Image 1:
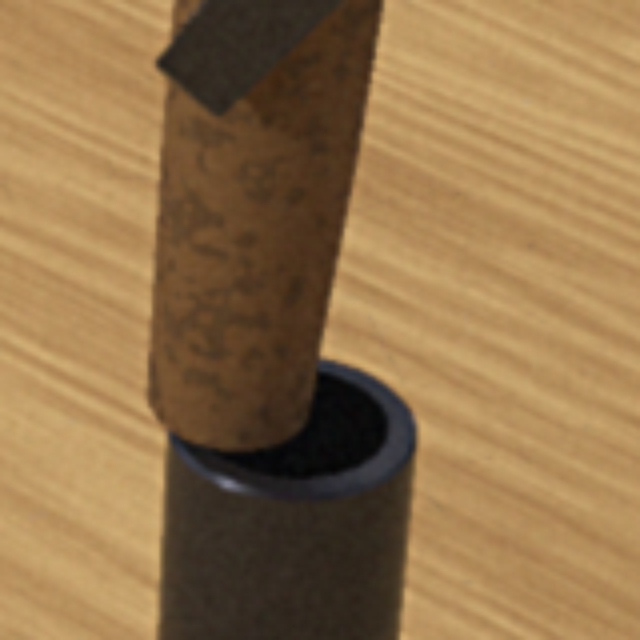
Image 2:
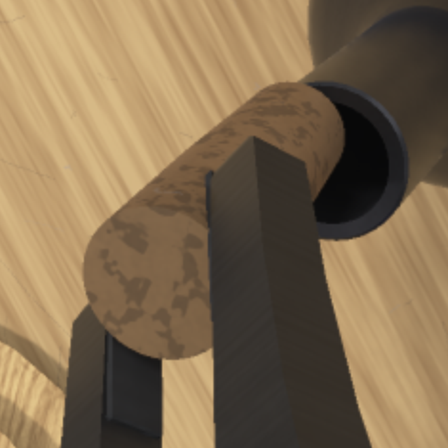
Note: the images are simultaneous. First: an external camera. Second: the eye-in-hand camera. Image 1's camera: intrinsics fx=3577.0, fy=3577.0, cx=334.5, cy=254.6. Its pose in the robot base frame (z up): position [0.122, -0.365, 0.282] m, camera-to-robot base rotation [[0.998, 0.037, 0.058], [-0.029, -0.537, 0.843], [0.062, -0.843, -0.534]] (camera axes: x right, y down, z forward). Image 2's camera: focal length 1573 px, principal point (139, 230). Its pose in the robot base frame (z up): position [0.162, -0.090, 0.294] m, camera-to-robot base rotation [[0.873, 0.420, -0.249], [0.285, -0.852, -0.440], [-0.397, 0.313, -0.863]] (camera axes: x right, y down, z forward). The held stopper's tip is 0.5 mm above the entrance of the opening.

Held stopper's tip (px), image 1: (227, 400)
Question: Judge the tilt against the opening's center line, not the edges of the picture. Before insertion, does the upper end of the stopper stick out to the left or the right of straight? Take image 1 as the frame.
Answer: right
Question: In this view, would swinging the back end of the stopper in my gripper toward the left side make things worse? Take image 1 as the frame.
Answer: No
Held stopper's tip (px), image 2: (292, 133)
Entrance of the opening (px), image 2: (327, 163)
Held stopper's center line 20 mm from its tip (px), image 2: (237, 195)
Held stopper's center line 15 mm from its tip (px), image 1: (249, 229)
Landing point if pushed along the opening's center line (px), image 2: (293, 132)
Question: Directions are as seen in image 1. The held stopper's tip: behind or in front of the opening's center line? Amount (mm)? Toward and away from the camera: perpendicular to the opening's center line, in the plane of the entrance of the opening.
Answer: Behind, 1.5 mm
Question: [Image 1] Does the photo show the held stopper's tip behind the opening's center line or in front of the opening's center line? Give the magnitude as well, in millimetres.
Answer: Behind, 1.5 mm
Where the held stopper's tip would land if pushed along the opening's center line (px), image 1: (227, 406)
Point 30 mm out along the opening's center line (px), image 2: (233, 251)
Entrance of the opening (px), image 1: (293, 421)
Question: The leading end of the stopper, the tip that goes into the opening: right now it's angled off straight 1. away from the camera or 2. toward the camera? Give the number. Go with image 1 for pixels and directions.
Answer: 1
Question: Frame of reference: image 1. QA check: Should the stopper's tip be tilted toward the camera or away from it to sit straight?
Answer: The tip should be tilted 2° toward the camera.
